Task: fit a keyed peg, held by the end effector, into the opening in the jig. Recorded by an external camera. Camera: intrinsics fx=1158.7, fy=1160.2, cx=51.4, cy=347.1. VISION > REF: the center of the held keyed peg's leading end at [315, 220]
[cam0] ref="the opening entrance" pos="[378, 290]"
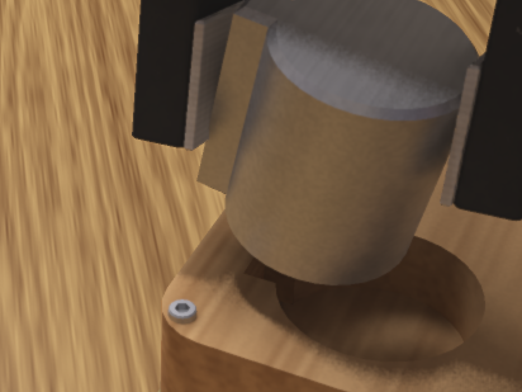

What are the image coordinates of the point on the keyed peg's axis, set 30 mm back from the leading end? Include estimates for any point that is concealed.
[361, 85]
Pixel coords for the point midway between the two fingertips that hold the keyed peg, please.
[334, 157]
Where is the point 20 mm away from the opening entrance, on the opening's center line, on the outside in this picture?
[395, 200]
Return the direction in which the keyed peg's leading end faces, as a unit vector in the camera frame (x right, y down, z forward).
[-0.07, 0.63, 0.77]
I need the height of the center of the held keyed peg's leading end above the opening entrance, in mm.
10.3 mm
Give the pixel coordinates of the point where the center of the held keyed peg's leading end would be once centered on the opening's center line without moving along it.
[387, 246]
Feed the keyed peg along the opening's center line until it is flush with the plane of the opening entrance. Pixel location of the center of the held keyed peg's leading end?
[310, 264]
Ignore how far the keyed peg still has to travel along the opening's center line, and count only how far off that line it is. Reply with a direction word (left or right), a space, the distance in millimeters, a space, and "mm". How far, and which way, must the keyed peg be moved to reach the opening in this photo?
right 12.7 mm
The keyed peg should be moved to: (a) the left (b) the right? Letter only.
b
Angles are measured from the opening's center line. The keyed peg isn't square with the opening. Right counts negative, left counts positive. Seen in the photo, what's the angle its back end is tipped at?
-9°
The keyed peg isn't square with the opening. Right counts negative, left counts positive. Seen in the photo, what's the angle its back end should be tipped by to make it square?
9°
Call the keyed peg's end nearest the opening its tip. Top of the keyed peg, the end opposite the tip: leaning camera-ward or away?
Camera-ward
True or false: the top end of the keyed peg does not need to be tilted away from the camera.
False
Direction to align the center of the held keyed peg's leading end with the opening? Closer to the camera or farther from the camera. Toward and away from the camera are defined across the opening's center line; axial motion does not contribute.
Closer
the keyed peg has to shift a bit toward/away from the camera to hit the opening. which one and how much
toward, 4.8 mm
